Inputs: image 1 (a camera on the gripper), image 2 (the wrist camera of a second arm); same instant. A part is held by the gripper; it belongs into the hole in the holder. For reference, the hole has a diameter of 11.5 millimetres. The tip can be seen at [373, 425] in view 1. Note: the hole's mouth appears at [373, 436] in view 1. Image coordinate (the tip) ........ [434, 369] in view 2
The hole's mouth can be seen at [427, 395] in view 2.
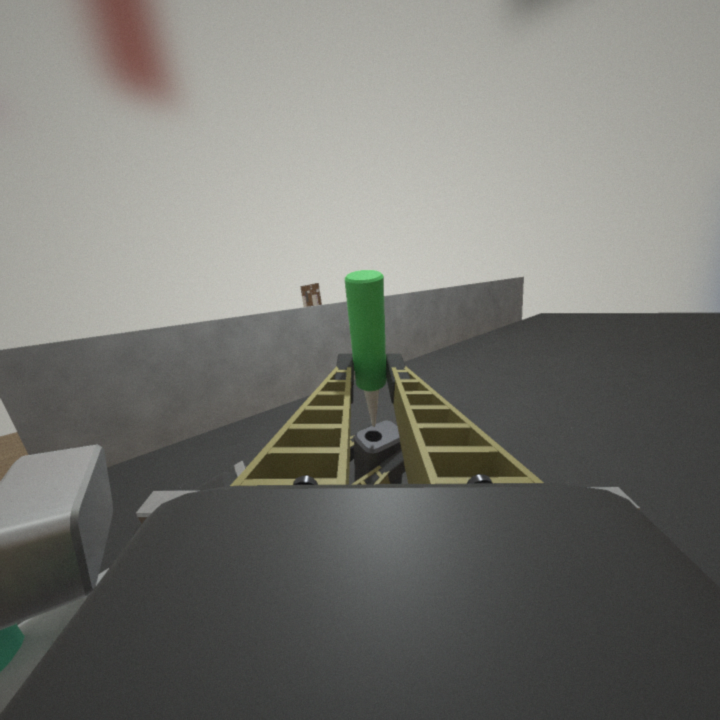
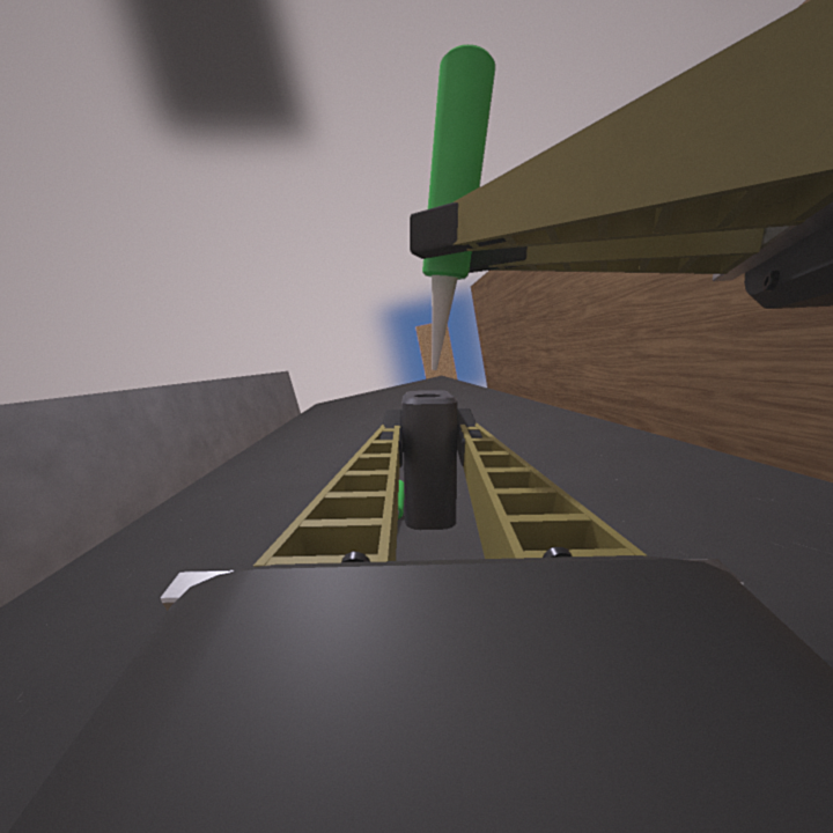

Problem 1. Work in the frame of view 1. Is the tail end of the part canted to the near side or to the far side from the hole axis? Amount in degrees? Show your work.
If it were straight, the part would be seen about 52° from end-on
It's seen about 42° from end-on
Its tail end leans 52 - 42 = 10° to the near side, so its tip points to the far side
Final answer: near side, 10°
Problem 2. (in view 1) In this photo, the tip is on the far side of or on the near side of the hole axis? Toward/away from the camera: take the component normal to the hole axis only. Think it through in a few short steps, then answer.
View 1: tip at [373, 425], hole at [373, 436]
View 2: tip at [434, 369], hole at [427, 395]
Let g be the gap along the axis, d the offset away from view 1's camera, and s the offset to the right in view 1
s ≈ 0.2 mm
In view 1 it looks 6.0 mm out along the axis: 0.77 g + 0.64 d = 6.0
In view 2 it looks 3.0 mm across the axis (right is positive): -0.83 d + 0.56 s = 3.0
Solving: g = 10.7 mm, d = -3.5 mm
Final answer: near side
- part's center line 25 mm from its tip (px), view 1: [371, 395]
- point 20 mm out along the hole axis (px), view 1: [374, 410]
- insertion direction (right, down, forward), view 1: [0.00, 0.92, 0.40]
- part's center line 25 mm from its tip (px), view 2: [441, 303]
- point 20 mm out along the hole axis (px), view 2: [427, 346]
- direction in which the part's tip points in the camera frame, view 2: [-0.09, 0.93, 0.34]
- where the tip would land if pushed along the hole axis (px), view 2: [434, 396]
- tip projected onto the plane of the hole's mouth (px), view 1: [373, 439]
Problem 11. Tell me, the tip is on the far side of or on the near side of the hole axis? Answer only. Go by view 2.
near side
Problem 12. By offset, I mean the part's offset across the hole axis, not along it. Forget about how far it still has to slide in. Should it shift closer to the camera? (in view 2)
No
